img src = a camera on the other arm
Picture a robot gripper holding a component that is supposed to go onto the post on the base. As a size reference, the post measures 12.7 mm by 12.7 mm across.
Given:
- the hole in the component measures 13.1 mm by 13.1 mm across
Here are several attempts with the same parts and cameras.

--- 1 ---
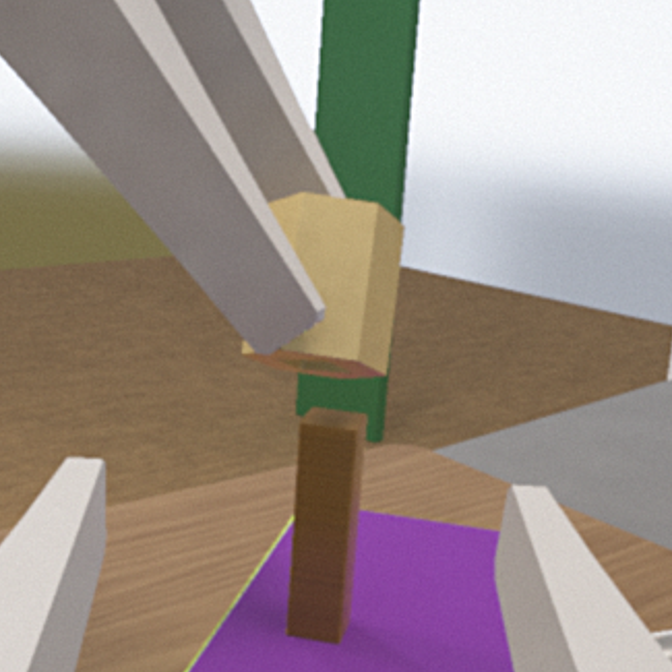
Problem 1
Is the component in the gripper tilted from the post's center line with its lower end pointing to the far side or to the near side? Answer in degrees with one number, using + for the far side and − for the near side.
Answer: -23

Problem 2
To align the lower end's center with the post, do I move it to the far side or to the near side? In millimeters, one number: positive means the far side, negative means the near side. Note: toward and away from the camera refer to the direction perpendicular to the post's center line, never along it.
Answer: -1.0

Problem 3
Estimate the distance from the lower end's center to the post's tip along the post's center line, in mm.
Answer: 11.3

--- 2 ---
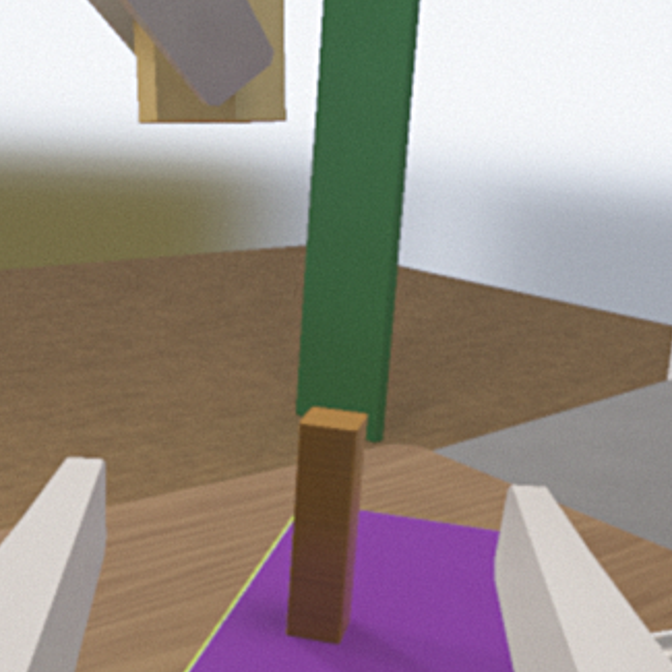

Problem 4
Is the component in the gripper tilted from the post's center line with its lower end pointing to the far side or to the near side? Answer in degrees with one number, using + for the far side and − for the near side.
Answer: -4

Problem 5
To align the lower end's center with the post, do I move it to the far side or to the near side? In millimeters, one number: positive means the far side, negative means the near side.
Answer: -6.7

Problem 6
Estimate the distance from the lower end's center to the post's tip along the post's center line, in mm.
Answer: 60.7

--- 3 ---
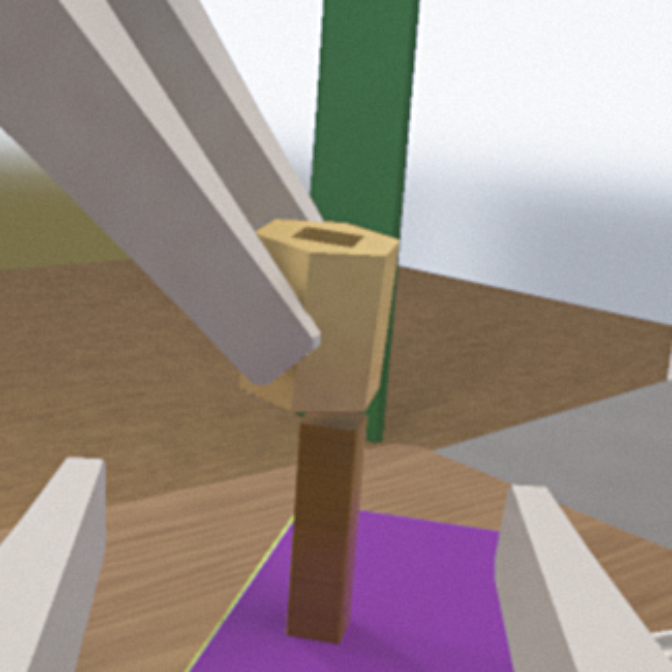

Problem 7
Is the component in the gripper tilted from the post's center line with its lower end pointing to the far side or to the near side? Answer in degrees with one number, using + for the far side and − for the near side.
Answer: 4

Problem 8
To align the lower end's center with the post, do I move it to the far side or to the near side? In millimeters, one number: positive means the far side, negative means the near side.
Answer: -0.9

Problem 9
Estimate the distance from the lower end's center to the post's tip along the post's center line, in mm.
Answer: 6.2

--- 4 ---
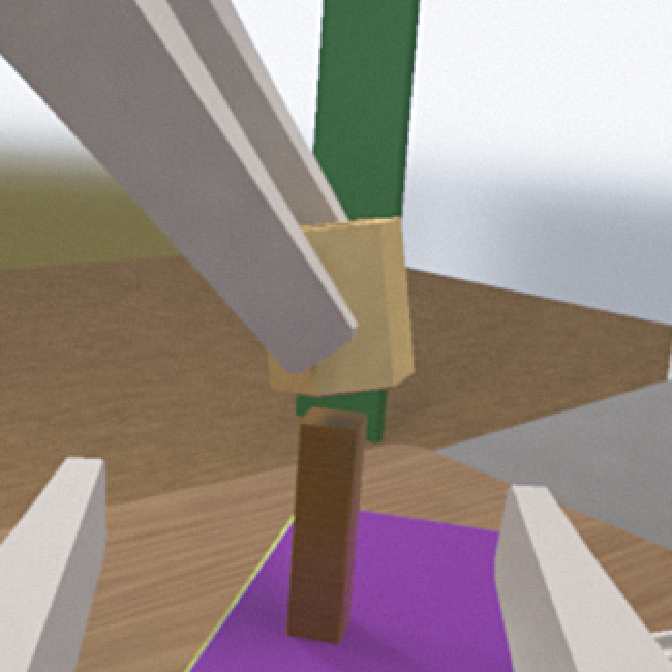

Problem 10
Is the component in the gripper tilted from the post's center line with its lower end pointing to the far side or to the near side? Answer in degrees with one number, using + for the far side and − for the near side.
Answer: -5

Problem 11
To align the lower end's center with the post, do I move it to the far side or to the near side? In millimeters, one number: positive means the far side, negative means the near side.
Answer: -0.4

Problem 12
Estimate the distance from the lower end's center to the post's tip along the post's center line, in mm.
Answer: 8.3

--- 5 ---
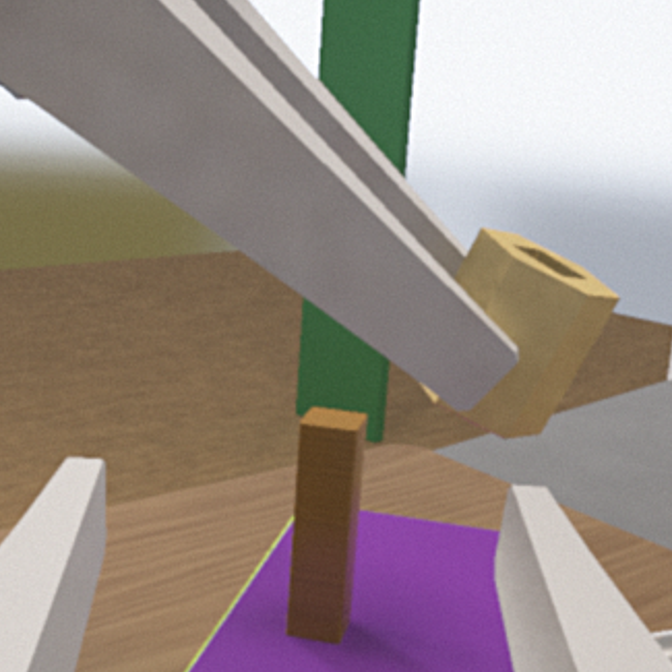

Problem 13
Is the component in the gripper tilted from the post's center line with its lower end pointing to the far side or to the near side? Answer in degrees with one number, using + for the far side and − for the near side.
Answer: 4

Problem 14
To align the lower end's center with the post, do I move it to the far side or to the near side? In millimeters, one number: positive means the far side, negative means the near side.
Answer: 1.6

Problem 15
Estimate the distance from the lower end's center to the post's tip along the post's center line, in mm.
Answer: 7.2
